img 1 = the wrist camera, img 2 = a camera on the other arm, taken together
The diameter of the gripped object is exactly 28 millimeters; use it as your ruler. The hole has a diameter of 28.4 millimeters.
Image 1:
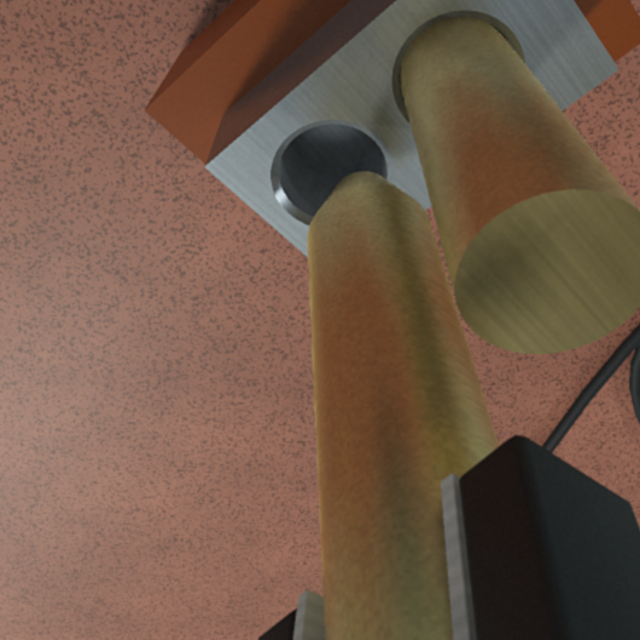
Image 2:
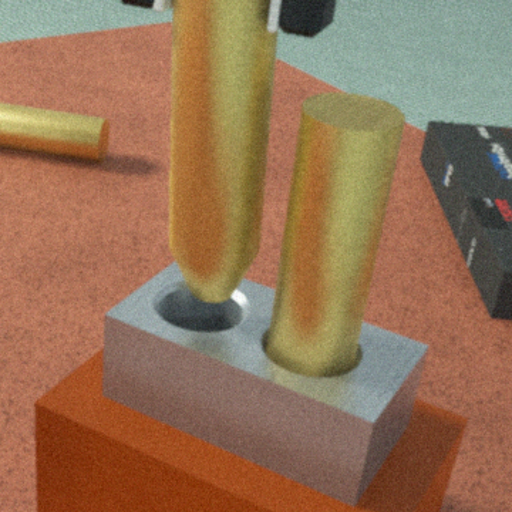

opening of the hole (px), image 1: (333, 177)
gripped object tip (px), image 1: (362, 196)
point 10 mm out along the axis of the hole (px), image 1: (333, 197)
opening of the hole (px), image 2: (201, 305)
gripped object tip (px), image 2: (212, 289)
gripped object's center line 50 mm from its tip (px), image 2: (219, 147)
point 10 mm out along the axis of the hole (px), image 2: (204, 279)
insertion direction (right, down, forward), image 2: [-0.08, 0.82, 0.56]
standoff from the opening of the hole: 10.4 mm
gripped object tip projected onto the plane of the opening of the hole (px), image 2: (209, 316)
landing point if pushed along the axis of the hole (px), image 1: (360, 175)

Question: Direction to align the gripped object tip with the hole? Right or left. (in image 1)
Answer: left

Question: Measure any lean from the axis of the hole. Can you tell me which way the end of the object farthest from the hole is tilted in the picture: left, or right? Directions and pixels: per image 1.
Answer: Right

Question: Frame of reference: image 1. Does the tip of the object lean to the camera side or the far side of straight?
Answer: It leans to the camera side, by 4°.

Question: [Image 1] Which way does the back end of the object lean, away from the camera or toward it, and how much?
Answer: Away from the camera, 4 degrees.

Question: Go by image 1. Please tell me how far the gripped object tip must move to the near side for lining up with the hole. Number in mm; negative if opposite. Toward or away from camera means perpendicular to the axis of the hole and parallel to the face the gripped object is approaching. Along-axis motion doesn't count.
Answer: -0.2

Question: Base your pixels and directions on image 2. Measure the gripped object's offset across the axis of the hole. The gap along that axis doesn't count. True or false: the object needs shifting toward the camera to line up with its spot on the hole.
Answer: False

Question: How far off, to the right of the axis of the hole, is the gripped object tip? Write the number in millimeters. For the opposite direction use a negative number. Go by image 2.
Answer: 3.0
